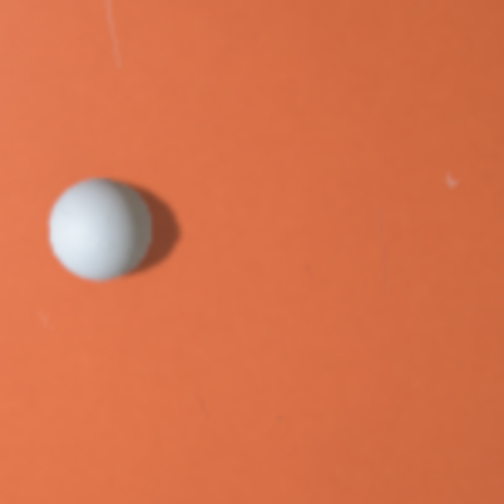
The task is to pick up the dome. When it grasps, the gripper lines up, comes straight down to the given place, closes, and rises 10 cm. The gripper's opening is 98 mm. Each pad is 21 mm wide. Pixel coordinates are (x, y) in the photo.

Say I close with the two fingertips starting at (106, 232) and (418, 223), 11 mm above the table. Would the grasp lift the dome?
No.
